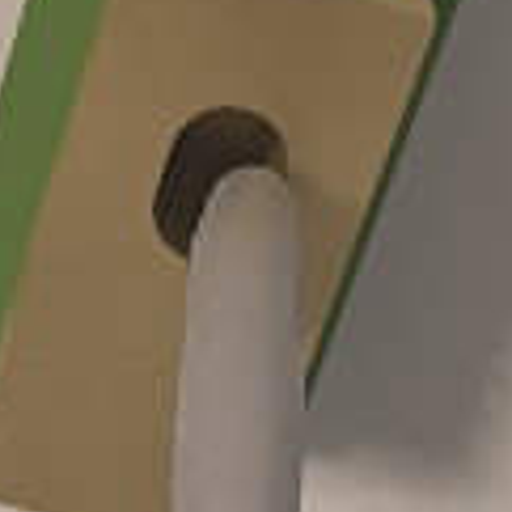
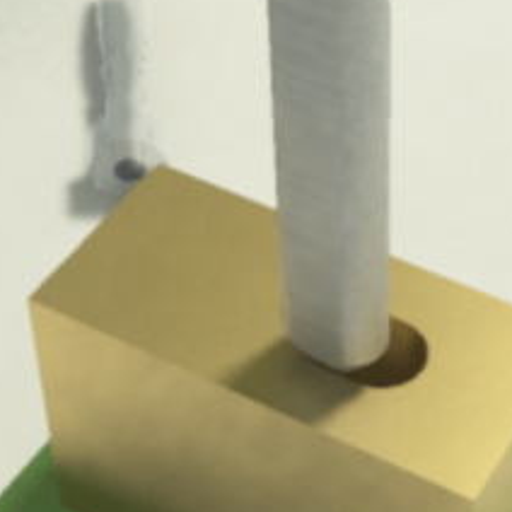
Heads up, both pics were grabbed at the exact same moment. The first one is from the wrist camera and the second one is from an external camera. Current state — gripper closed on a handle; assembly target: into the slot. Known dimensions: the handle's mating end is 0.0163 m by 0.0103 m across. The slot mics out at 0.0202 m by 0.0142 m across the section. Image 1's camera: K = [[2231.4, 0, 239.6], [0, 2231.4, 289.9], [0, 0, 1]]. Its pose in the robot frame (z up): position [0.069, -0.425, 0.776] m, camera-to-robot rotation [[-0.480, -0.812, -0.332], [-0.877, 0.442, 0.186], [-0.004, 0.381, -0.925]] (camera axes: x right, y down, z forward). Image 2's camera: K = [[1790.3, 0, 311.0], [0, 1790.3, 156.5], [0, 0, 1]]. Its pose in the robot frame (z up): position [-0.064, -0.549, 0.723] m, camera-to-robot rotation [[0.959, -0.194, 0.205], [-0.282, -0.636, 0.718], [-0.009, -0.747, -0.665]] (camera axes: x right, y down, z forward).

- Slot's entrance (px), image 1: (220, 187)
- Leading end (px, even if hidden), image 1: (243, 217)
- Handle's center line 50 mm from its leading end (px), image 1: (239, 404)
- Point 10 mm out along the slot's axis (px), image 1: (219, 216)
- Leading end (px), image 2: (335, 349)
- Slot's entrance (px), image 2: (362, 344)
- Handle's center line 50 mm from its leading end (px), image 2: (330, 83)
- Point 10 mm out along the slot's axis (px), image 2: (363, 297)
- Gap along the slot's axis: 0.9 mm
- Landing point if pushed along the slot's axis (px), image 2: (335, 354)
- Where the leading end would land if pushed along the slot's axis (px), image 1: (243, 215)
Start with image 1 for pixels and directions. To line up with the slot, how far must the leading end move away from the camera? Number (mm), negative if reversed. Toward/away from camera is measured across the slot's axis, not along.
-3.5
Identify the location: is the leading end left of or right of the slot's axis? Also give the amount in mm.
Right, 2.8 mm
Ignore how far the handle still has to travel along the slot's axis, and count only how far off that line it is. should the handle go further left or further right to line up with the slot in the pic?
further left
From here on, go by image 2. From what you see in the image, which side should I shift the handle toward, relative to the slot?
The right
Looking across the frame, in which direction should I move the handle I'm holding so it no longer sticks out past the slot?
To the right.
